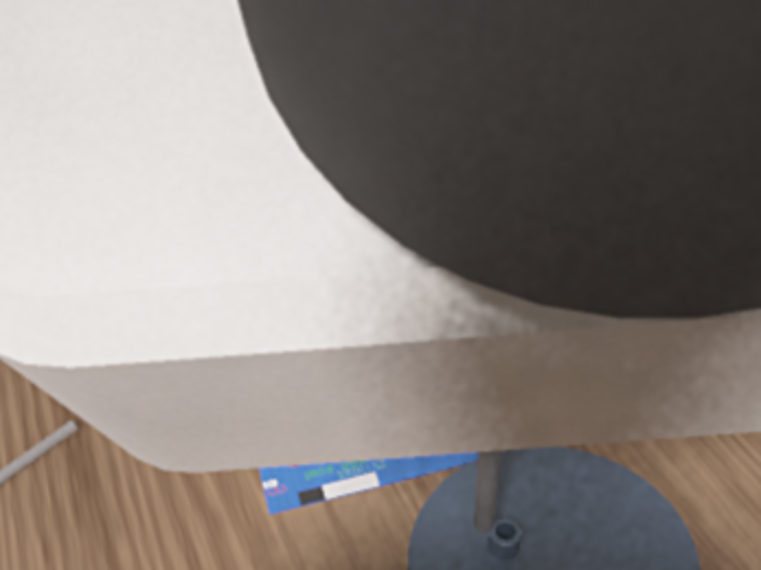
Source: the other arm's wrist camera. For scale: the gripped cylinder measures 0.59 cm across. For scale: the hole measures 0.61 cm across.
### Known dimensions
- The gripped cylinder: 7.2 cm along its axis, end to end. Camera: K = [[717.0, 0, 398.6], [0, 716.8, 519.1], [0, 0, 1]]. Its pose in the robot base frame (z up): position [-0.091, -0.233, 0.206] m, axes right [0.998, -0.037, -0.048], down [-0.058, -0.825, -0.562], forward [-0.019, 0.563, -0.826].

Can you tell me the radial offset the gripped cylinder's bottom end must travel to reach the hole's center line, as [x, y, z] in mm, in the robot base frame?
[6.5, -0.8, 0.0]

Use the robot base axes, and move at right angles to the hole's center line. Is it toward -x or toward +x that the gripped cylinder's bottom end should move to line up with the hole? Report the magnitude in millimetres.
+x, 6.5 mm

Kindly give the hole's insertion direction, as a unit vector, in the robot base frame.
[0.00, 0.00, -1.00]

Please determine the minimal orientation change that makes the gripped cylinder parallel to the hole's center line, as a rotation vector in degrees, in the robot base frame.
[0, 0, 0]

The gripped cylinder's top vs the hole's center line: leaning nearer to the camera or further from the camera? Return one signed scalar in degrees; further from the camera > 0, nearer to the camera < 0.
0
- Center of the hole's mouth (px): (505, 531)
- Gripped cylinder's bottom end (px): (483, 523)
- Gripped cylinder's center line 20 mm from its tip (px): (487, 482)
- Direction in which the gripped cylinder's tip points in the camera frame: [0.05, 0.56, 0.83]
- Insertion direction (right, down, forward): [0.05, 0.56, 0.83]
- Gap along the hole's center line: 3.4 mm
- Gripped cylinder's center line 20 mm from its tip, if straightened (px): (487, 482)
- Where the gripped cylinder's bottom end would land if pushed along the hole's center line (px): (483, 530)
